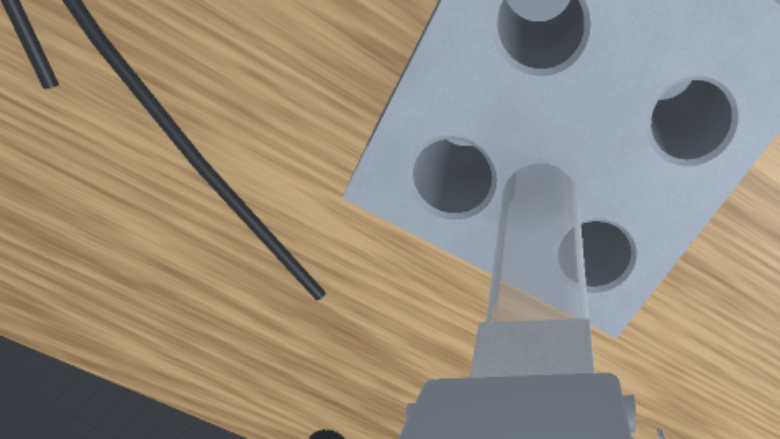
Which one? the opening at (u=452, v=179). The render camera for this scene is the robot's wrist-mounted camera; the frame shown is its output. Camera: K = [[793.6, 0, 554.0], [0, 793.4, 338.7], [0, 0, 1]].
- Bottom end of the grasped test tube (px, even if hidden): [540, 199]
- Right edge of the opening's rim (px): [491, 182]
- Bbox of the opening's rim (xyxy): [412, 141, 491, 215]
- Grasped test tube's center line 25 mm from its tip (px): [539, 234]
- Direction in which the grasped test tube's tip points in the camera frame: [-0.01, -0.53, 0.85]
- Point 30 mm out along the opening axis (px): [443, 224]
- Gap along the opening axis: 1.6 mm
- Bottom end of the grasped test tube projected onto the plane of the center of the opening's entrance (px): [540, 196]
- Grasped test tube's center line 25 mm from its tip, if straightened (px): [541, 237]
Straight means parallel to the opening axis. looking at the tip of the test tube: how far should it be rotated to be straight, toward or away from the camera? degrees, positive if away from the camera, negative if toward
-1.8°
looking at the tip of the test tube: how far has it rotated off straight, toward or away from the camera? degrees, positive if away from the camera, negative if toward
+1.8°
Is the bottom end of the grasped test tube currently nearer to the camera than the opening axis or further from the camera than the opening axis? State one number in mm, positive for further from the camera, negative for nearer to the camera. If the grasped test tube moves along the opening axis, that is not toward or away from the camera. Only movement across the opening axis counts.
+2.9
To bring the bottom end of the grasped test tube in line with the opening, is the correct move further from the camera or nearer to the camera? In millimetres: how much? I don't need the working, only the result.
2.9 mm nearer
